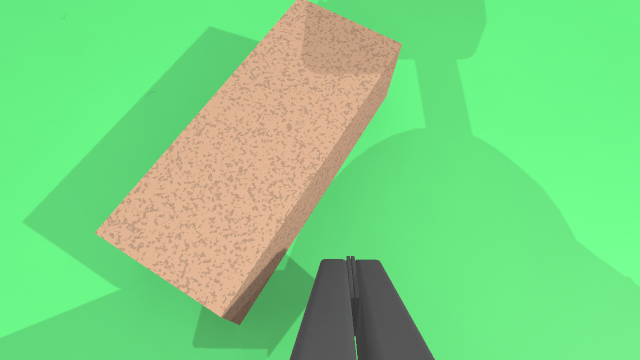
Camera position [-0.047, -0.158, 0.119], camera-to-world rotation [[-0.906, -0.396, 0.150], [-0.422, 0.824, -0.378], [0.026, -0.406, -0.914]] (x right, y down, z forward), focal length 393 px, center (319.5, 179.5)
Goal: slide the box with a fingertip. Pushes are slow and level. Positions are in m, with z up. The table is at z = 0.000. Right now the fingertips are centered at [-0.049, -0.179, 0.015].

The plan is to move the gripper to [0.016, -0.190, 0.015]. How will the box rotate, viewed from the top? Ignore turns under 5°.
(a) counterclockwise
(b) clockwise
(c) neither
b

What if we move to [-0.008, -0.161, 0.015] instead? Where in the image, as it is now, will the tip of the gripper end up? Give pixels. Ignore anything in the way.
[175, 273]

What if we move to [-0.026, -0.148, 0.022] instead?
[201, 352]
